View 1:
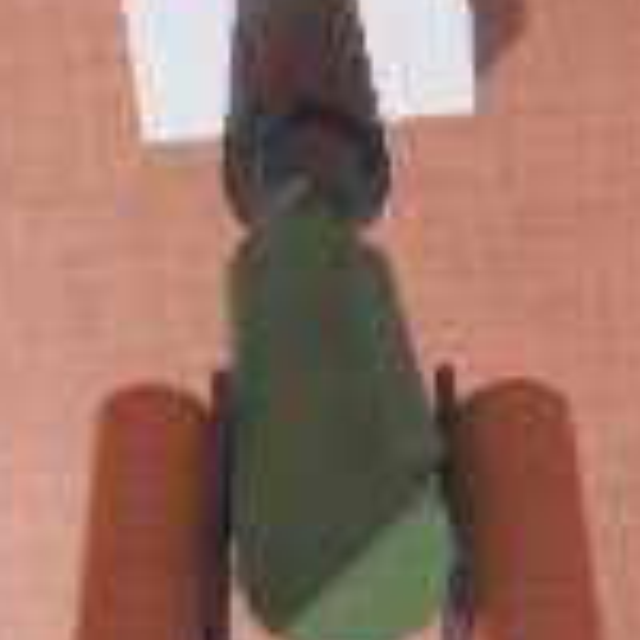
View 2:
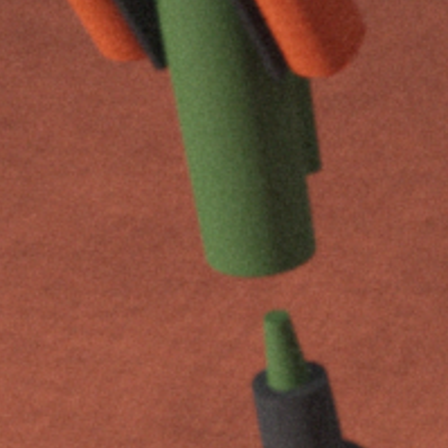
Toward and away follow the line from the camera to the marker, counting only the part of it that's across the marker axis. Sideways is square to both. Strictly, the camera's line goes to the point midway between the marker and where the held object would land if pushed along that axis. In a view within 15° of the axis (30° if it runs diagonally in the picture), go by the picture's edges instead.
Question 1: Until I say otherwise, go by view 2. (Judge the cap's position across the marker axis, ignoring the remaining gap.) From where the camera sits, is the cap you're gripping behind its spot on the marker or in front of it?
Behind
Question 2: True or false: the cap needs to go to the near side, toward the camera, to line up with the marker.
True
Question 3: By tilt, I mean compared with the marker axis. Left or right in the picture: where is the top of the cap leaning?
Right
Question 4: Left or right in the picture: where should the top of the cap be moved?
Left
